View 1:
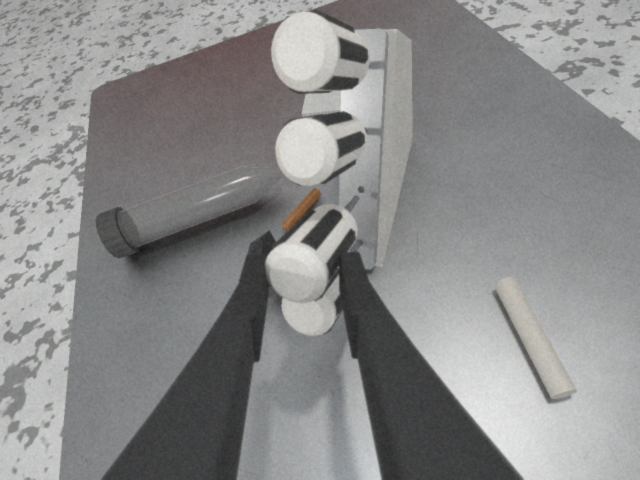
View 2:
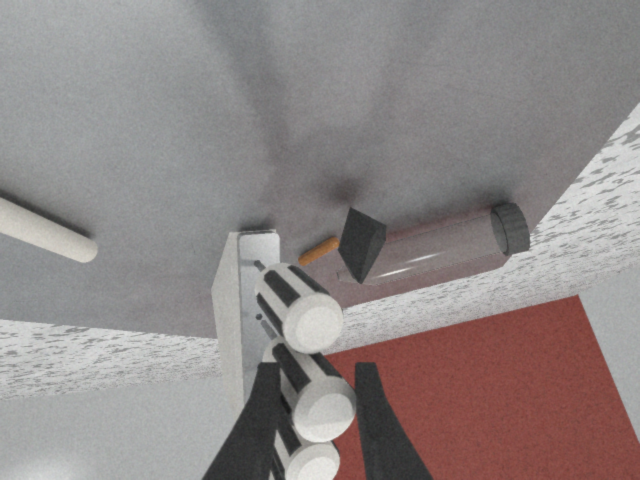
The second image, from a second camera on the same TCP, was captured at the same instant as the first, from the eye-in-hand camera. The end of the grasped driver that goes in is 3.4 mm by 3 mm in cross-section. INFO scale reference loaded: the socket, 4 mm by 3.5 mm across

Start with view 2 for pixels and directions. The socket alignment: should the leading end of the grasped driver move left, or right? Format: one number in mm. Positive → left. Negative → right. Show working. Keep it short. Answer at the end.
Tip at [263, 322], socket at [259, 316]
Gap along the axis ≈ 11.4 mm
Pushed straight in, it lands at [257, 313]
Its miss has a component of 1.2 px left
Scale that way ≈ 1.94 px/mm
Offset = 1.2 / 1.94 = 0.6 mm
=> -0.6

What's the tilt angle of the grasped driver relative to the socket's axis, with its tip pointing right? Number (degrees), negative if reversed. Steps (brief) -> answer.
Tip at [263, 322]
50 mm back along its center line: [295, 367]
If it were straight, that would be at [298, 374]
The difference has a component of 2.2 px left
At about 2.58 px/mm, that's 2.2 / 2.58 = 0.9 mm
Its rear end leans asin(0.9 / 50) = 1° that way, so its tip points right
=> 1

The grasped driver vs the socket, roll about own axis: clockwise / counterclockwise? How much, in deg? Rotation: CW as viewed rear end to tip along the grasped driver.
Unclear from this view: somewhere between 24° clockwise and 12° counterclockwise. A closer look or another angle would help.

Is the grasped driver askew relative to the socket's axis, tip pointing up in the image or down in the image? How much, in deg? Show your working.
Tip at [263, 322]
50 mm back along its center line: [295, 367]
If it were straight, that would be at [298, 374]
The difference has a component of 7.4 px up in the image
At about 2.38 px/mm, that's 7.4 / 2.38 = 3.1 mm
Its rear end leans asin(3.1 / 50) = 4° that way, so its tip points down in the image
=> 4° down

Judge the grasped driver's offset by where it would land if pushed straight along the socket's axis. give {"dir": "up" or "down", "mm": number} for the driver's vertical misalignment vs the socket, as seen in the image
{"dir": "up", "mm": 1.7}

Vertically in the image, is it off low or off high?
High
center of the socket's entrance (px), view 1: [361, 189]
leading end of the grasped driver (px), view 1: [356, 198]
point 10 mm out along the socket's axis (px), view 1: [356, 194]
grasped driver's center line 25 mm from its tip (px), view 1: [342, 215]
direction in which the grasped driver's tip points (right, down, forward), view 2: [-0.36, -0.18, 0.92]
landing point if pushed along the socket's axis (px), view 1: [362, 193]
